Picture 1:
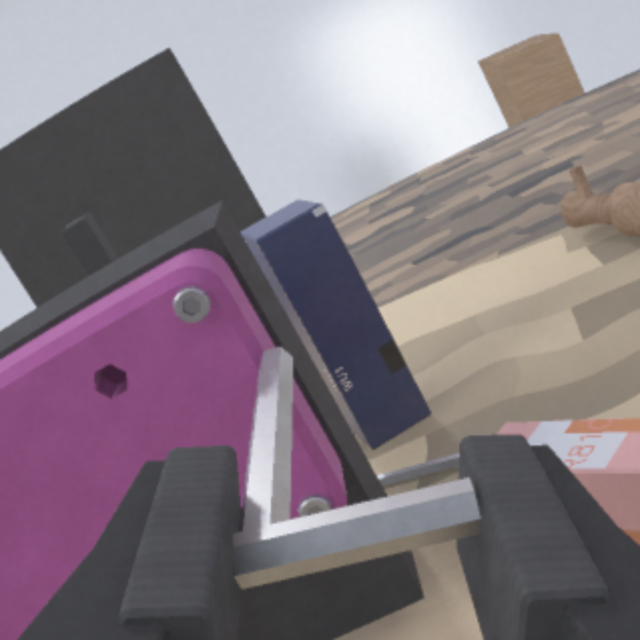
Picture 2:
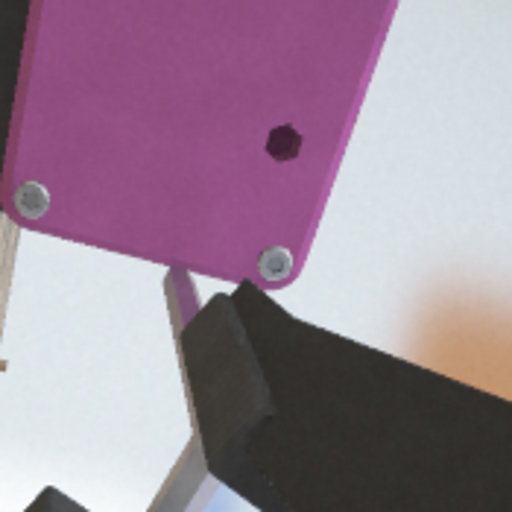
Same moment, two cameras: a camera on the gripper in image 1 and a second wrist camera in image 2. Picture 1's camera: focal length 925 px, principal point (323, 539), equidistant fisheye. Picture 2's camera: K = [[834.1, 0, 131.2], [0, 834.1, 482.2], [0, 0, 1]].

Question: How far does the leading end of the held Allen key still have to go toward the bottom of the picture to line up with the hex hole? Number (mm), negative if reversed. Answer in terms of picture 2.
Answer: -21
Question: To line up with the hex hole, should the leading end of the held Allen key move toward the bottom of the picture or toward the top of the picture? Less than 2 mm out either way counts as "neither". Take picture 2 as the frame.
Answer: Up
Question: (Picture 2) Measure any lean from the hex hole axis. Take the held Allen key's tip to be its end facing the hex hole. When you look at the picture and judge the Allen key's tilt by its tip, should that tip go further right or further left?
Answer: The tip should go further right.
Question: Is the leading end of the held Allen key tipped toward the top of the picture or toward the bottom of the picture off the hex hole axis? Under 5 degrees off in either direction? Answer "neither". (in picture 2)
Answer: neither
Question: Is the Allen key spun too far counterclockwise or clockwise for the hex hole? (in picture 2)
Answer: Clockwise
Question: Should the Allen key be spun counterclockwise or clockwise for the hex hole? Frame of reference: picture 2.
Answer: Counterclockwise
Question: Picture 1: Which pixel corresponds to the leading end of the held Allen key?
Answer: (276, 361)
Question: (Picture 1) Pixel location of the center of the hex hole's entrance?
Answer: (110, 381)
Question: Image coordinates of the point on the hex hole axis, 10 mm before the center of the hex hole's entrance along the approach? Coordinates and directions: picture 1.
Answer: (100, 405)
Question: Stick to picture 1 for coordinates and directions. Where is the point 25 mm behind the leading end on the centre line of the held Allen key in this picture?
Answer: (271, 422)
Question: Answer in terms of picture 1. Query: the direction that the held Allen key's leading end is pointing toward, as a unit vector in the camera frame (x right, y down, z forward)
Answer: [-0.02, -0.48, 0.87]
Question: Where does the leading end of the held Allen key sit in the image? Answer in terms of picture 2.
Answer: (178, 279)
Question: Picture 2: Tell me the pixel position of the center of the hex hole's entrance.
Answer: (283, 143)
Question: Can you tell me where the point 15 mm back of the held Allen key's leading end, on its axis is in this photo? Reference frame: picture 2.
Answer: (185, 307)
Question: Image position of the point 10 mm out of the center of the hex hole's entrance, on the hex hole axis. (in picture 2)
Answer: (294, 153)
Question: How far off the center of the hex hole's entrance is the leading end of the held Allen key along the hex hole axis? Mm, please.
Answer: 0 mm
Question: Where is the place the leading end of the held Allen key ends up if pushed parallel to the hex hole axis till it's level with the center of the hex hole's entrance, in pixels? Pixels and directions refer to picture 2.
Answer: (178, 279)
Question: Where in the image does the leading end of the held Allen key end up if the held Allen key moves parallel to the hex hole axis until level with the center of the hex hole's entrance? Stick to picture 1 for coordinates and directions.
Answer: (276, 361)
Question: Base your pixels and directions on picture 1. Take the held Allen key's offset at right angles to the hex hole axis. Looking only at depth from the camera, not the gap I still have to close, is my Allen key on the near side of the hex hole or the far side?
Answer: It's on the near side.
